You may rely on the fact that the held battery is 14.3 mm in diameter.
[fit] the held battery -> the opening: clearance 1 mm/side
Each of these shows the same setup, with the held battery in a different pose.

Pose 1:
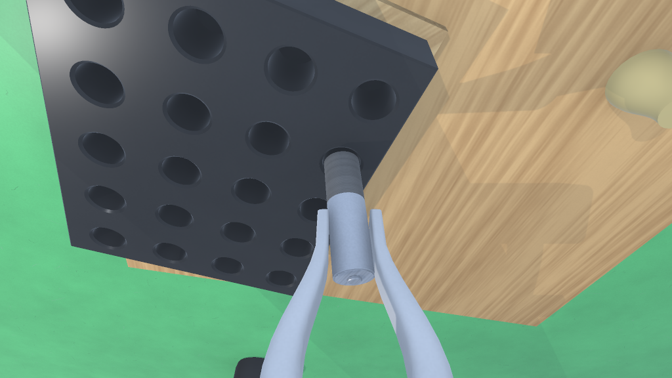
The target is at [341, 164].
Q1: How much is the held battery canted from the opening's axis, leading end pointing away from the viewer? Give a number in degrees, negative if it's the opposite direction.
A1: -11
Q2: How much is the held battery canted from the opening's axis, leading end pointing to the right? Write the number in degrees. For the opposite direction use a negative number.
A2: -6
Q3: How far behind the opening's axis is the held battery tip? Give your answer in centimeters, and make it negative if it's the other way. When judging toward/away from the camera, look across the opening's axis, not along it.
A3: -0.34
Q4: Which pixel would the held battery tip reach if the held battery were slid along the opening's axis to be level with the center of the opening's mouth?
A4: [341, 158]
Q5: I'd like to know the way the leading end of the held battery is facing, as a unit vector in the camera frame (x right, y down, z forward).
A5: [-0.08, -0.80, 0.59]
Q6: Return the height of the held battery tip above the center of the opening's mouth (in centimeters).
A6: 0.27 cm

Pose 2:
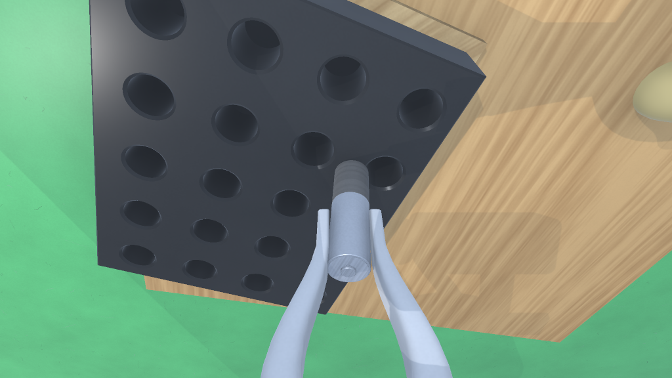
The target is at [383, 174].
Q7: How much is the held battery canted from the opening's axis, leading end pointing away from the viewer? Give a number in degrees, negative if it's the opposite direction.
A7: -1
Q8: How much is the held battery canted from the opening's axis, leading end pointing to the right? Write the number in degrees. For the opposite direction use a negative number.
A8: 3
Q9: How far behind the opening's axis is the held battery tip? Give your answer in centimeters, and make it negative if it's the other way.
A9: -0.27
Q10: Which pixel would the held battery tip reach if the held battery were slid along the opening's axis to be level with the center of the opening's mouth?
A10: [351, 172]
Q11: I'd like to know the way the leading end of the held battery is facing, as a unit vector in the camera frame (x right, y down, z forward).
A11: [0.05, -0.64, 0.76]
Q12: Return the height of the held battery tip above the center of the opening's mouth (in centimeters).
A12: 0.05 cm
